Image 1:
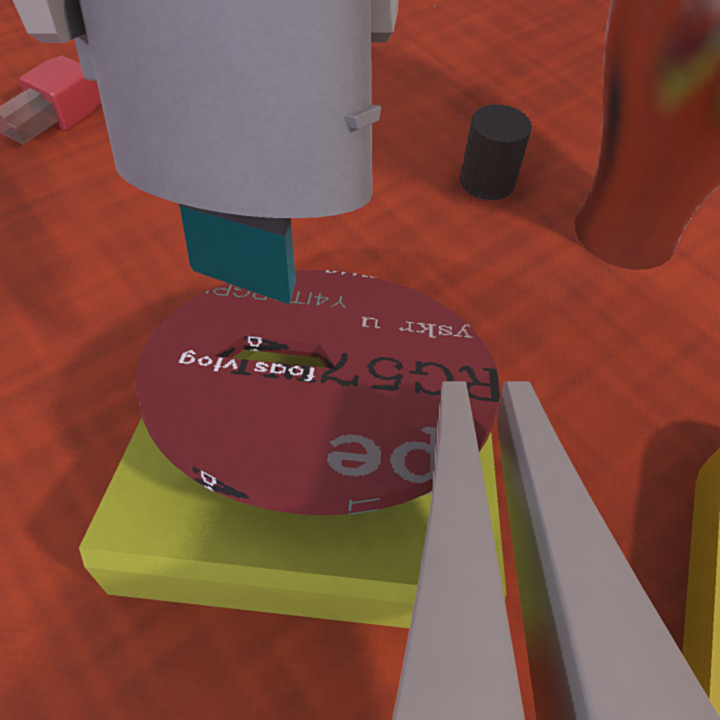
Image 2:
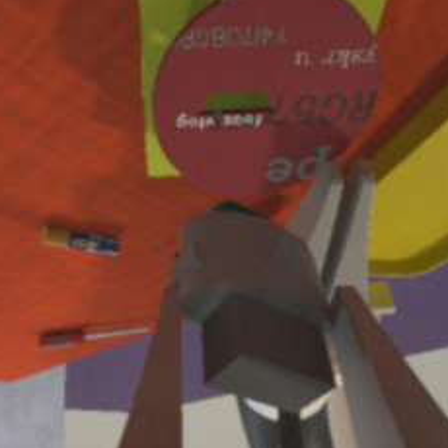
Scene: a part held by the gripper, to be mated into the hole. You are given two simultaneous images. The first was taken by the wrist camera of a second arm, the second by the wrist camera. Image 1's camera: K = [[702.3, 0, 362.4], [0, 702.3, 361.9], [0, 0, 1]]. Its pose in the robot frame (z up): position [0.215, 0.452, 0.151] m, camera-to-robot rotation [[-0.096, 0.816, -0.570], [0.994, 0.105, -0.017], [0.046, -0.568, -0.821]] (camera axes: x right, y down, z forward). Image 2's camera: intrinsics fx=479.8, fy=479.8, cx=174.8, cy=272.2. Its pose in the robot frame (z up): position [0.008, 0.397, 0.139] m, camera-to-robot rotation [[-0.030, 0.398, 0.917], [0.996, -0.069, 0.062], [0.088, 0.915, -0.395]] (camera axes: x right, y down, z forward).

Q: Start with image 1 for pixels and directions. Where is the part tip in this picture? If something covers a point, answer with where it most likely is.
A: [249, 280]
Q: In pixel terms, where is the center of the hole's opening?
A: [278, 351]
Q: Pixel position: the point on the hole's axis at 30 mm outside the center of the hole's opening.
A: [278, 224]
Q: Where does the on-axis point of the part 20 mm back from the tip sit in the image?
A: [235, 160]
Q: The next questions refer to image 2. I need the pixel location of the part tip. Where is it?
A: [244, 214]
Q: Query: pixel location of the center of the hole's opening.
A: [237, 103]
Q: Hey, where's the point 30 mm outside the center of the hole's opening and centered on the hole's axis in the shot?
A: [255, 159]
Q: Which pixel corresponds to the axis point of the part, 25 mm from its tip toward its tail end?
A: [252, 270]
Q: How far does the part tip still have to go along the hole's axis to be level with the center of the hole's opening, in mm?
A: 30 mm
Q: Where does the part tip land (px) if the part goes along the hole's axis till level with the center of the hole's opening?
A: [228, 156]
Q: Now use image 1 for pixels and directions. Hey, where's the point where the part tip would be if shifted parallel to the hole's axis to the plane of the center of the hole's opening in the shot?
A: [253, 416]
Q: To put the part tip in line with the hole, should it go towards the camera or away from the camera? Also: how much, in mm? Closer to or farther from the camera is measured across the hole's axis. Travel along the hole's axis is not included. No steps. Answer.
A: away, 20 mm
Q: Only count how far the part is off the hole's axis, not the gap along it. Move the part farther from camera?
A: Yes
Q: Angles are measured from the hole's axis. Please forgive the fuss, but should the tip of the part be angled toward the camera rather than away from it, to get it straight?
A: No
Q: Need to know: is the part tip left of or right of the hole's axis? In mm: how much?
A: left, 5 mm
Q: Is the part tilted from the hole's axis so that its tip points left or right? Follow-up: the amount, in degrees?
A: right, 4.6°
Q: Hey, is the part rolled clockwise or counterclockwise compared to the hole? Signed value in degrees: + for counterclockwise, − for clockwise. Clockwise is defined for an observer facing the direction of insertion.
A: -29.8
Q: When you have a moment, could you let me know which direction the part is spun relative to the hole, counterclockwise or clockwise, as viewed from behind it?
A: Clockwise
